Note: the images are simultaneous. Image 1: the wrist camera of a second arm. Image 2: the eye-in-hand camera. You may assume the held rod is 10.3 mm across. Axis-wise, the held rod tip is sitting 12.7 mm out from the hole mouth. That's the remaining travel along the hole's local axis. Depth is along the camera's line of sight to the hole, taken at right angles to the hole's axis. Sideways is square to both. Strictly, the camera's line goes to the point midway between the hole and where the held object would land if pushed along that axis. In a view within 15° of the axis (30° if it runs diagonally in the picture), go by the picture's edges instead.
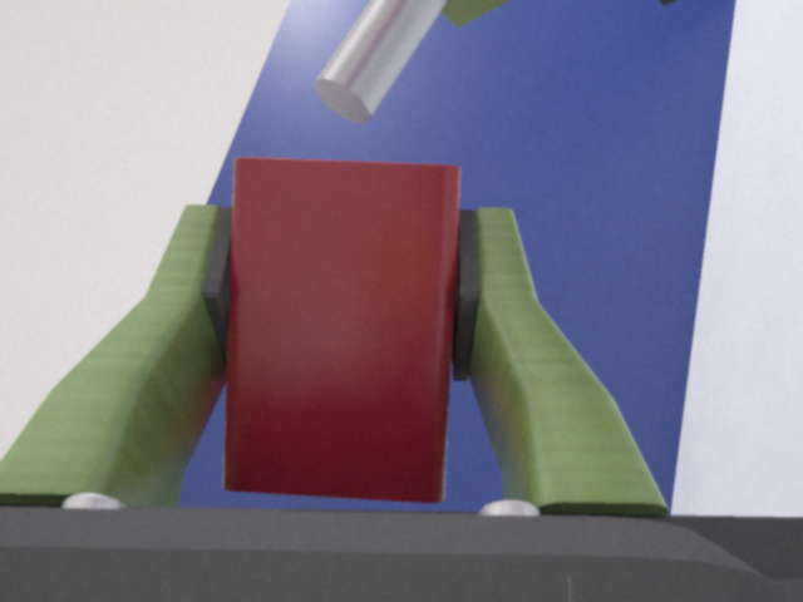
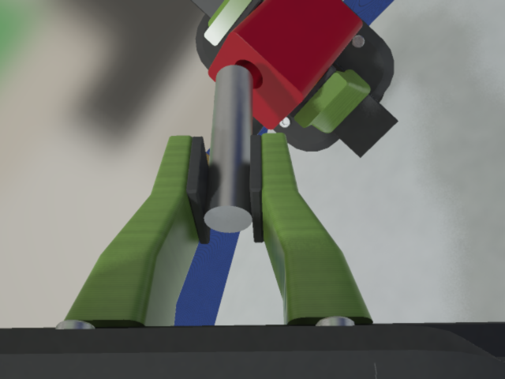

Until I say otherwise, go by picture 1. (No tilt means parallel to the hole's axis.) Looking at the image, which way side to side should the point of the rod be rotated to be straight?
Right
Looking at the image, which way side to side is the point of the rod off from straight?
Left
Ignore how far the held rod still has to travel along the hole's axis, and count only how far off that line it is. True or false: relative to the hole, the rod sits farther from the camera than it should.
True
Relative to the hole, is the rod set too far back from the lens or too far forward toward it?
Too far back from the lens, 9.3 mm.
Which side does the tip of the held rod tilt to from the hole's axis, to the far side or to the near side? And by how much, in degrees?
near side, 15 degrees
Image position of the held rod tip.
(342, 101)
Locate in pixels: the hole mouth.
(336, 174)
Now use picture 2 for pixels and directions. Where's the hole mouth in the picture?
(248, 74)
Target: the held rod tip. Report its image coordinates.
(234, 80)
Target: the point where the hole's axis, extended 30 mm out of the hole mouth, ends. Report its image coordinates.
(190, 135)
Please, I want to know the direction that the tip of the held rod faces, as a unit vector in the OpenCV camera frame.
[0.00, -0.79, 0.61]
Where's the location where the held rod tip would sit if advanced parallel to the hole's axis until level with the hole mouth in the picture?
(258, 55)
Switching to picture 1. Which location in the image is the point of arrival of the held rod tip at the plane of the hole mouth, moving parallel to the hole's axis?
(338, 182)
